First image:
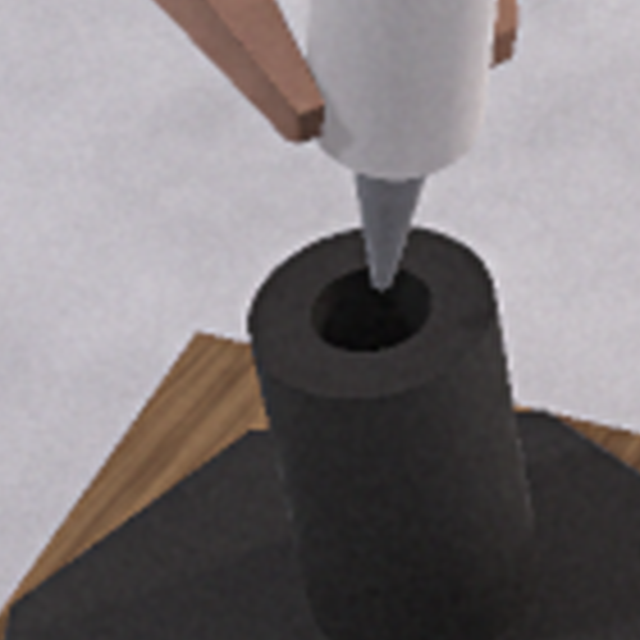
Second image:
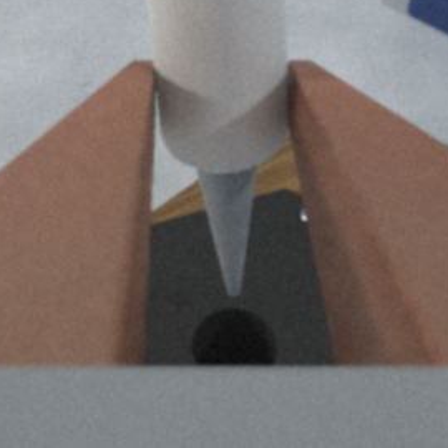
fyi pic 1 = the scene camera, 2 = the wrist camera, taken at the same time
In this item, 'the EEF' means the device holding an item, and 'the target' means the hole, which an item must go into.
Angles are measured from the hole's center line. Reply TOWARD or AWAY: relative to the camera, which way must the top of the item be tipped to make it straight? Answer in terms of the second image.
TOWARD
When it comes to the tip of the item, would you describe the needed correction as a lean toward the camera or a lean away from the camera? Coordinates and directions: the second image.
Away
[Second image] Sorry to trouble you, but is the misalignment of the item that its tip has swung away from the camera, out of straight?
No
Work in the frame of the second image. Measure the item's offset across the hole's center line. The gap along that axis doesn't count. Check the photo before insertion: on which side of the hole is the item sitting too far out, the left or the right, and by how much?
The left, 0.7 mm
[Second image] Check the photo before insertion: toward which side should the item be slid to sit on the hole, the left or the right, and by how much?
The right, 0.7 mm
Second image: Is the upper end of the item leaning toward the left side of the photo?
Yes
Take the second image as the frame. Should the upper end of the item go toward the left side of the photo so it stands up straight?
No
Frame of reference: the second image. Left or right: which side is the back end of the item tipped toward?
Left
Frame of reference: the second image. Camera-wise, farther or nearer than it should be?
Farther
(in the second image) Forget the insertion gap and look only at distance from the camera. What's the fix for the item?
Move it toward the camera.
